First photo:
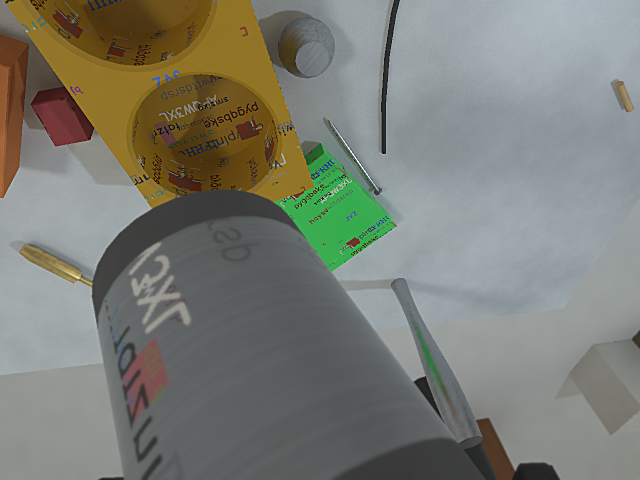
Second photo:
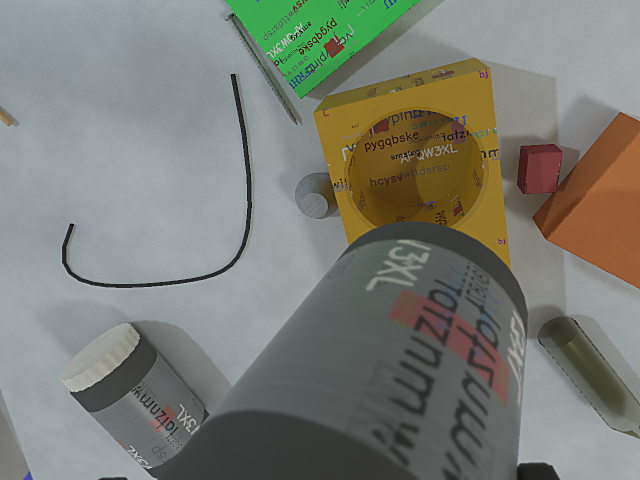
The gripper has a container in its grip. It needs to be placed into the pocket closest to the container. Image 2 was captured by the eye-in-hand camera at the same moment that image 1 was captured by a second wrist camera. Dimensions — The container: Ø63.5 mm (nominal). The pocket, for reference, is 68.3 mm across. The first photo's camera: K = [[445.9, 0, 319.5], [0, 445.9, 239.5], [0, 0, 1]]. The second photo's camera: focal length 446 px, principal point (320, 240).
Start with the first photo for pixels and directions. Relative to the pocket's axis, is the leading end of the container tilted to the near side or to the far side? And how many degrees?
far side, 3°
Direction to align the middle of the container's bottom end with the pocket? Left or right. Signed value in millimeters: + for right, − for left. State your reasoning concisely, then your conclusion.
Leading end at (205, 274), pocket at (207, 146)
Gap along the axis ≈ 95.2 mm
Pushed straight in, it lands at (202, 126)
Its miss has a component of 5.0 px left
Scale that way ≈ 2.19 px/mm
Offset = 5.0 / 2.19 = 2.3 mm
Answer: 2.3
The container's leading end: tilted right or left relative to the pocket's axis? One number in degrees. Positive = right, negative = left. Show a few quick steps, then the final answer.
Leading end at (205, 274)
50 mm back along its center line: (266, 411)
If it were straight, that would be at (208, 431)
The difference has a component of 58.9 px right
At about 4.4 px/mm, that's 58.9 / 4.4 = 13.4 mm
Its rear end leans asin(13.4 / 50) = 16° that way, so its leading end points left
Answer: -16
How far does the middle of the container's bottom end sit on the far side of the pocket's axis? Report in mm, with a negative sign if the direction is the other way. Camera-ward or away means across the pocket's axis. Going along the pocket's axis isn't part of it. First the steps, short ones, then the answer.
The first photo: leading end at (205, 274), pocket at (207, 146)
The second photo: leading end at (423, 306), pocket at (414, 179)
Let g be the gap along the axis, d the offset away from the first photo's camera, and s the offset to the right in the first photo
s ≈ -2.3 mm
In the first photo it looks 38.9 mm out along the axis: 0.5 g + 0.87 d + 0.01 s = 38.9
In the second photo it looks 42.1 mm out along the axis: 0.34 g - 0.89 d - 0.3 s = 42.1
Solving: g = 95.4 mm, d = -10.1 mm
Answer: -10.1
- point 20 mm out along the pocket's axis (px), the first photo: (208, 169)
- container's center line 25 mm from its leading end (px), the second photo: (402, 354)
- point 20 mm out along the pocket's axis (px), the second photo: (415, 193)
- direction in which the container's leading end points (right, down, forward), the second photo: [0.42, -0.43, 0.80]
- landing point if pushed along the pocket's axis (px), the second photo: (414, 198)
